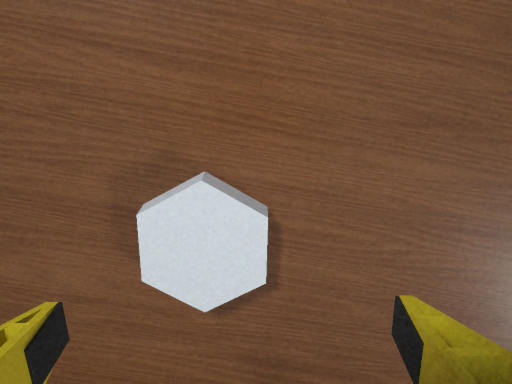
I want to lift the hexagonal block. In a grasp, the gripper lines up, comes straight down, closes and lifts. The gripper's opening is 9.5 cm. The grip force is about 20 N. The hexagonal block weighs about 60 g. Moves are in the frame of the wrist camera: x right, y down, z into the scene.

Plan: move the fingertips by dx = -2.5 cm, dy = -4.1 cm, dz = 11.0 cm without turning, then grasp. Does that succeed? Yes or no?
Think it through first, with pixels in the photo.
Open fingertips: (107, 185) and (283, 181)
Their height above the table: 0.7 cm
Way in: clear.
The fingers overlap it by 0.8 cm from their tips.
They only catch its edge, so the first finger pushes it aside.
Answer: No
